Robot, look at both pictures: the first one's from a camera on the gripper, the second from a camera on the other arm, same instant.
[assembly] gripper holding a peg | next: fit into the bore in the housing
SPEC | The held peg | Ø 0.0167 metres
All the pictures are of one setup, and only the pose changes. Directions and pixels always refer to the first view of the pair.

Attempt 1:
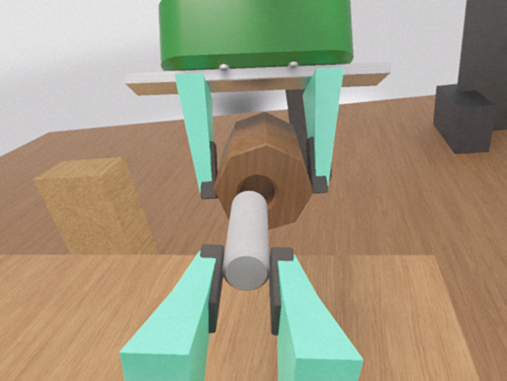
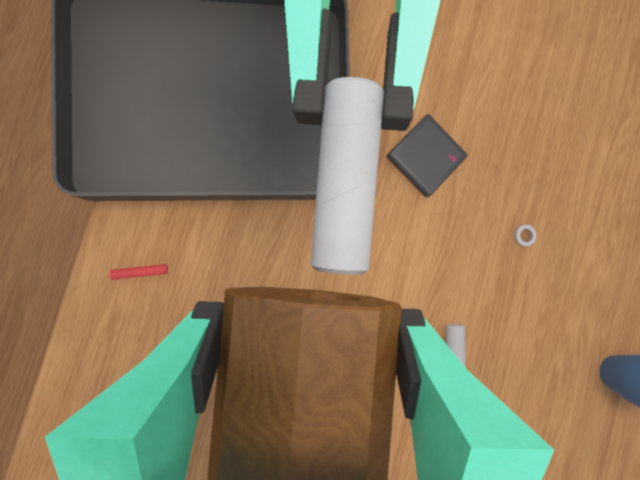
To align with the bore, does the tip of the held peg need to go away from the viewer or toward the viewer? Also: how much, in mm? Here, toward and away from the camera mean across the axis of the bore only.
toward, 3.0 mm
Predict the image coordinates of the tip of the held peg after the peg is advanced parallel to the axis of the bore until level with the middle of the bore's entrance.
(249, 199)
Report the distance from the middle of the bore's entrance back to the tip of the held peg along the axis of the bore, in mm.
7.1 mm

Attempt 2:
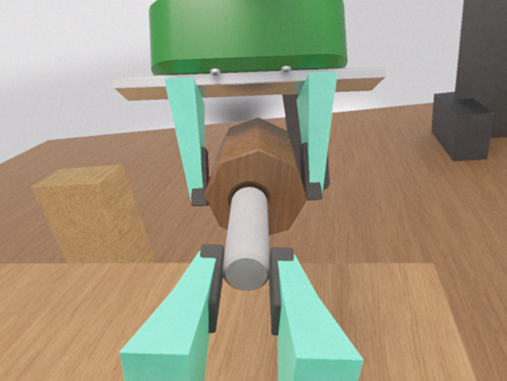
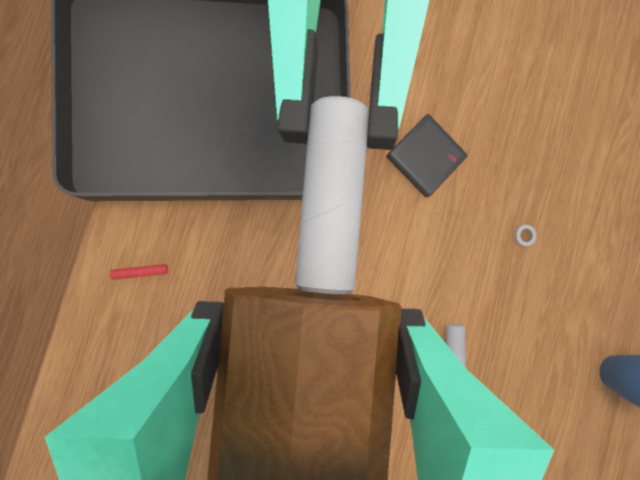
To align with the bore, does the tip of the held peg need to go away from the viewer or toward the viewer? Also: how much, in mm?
0.0 mm
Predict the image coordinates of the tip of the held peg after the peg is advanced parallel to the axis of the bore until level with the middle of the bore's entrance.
(249, 200)
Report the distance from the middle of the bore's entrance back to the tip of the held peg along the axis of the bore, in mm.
1.3 mm

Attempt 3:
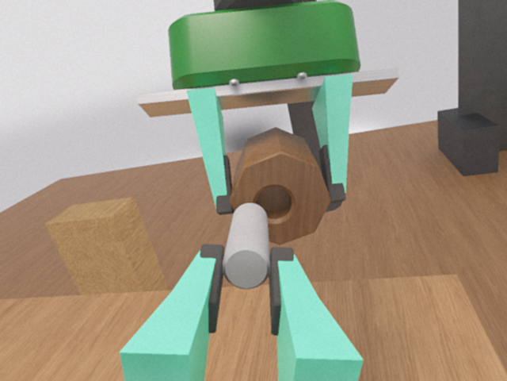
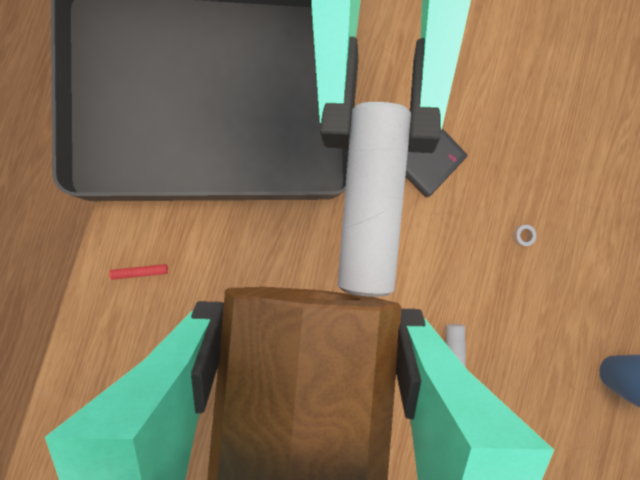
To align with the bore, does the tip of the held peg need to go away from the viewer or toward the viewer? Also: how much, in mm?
toward, 6.4 mm
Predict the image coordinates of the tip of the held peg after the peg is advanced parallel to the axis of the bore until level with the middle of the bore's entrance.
(250, 217)
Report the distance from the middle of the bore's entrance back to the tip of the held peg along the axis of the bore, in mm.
1.9 mm
